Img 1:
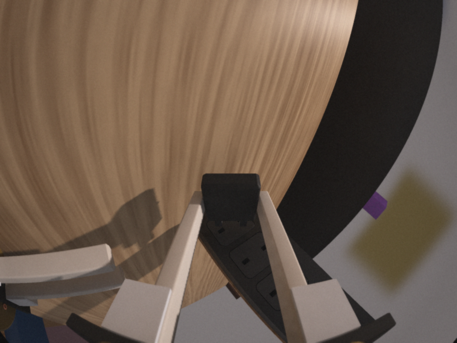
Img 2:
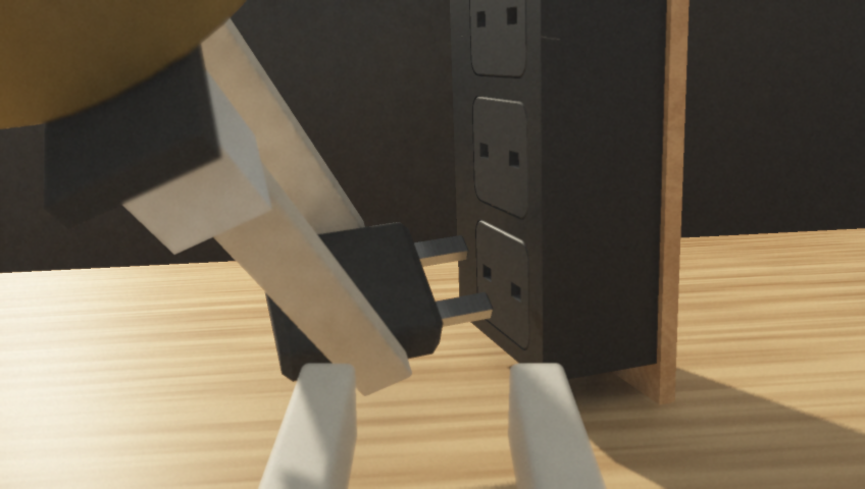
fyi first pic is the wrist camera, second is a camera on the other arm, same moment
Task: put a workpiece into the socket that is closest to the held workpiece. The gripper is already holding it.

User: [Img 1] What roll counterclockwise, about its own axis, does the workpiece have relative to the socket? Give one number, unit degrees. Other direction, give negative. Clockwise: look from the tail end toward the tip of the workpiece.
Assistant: -35.6
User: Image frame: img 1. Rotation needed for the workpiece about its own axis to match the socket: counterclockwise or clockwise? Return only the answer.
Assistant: Counterclockwise
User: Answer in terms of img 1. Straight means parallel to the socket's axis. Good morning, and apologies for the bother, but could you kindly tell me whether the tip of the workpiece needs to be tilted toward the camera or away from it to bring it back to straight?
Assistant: Away
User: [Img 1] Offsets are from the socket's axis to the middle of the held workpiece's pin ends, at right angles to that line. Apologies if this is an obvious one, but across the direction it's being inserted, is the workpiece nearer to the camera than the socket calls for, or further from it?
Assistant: nearer
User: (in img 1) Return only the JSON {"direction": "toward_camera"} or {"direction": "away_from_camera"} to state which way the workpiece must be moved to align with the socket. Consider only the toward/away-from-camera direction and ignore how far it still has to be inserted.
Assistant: {"direction": "away_from_camera"}
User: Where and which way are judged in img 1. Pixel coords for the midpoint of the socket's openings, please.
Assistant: [230, 224]
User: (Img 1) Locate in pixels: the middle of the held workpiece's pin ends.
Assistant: [230, 224]
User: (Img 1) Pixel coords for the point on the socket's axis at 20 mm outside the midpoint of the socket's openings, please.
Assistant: [230, 214]
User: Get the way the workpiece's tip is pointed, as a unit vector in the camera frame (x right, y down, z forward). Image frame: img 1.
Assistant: [0.00, 0.76, 0.64]
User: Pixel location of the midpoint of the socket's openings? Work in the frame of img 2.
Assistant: [500, 282]
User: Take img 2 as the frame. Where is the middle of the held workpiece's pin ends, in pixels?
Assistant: [477, 275]
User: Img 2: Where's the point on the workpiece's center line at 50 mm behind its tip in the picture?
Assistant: [306, 305]
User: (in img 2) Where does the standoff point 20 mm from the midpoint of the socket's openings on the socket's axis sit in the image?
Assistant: [437, 290]
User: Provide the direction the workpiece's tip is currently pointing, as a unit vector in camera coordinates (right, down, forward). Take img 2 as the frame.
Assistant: [0.95, -0.16, 0.25]
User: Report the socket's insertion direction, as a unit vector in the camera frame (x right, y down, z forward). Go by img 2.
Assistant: [0.95, -0.11, 0.30]
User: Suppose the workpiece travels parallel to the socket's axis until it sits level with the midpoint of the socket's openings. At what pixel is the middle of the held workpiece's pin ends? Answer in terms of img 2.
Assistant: [503, 271]
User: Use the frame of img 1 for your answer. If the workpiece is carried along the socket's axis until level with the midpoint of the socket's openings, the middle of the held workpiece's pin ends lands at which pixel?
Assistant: [230, 228]
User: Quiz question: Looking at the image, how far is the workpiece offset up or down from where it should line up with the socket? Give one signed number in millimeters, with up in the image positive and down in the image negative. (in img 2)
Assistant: +3 mm
